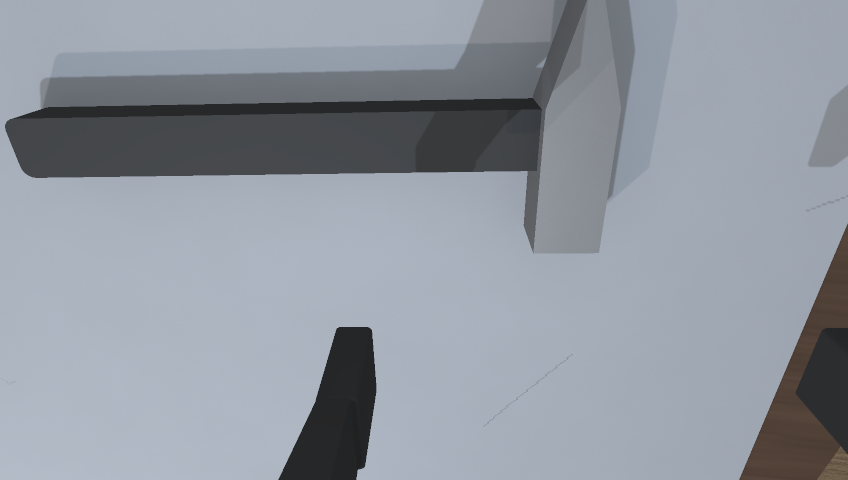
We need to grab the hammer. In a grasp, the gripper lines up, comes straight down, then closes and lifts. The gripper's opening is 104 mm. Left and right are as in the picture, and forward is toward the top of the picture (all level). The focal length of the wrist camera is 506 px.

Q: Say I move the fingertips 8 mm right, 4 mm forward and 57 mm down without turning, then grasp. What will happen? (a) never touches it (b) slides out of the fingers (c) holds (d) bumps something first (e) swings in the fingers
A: c

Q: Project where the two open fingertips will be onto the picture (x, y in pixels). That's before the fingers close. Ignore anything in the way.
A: (417, 241) and (726, 240)

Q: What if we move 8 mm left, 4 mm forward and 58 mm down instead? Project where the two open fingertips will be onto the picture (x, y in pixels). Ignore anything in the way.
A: (370, 238) and (677, 237)

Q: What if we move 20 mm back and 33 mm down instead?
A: (389, 339) and (716, 340)

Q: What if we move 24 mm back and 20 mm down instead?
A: (385, 379) and (735, 381)

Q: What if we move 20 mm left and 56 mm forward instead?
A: (262, 136) and (803, 131)

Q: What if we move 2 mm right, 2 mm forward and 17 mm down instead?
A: (389, 313) and (776, 314)

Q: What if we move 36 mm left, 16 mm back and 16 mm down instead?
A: (260, 365) and (622, 366)

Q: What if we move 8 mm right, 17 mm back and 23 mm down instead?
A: (411, 353) and (763, 355)
